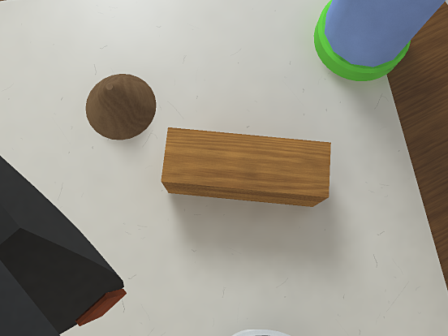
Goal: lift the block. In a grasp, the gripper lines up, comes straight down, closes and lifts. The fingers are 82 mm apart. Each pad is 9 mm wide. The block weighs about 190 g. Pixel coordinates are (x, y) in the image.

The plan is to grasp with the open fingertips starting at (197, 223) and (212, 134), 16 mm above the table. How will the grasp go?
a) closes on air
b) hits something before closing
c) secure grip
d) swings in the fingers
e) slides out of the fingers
c
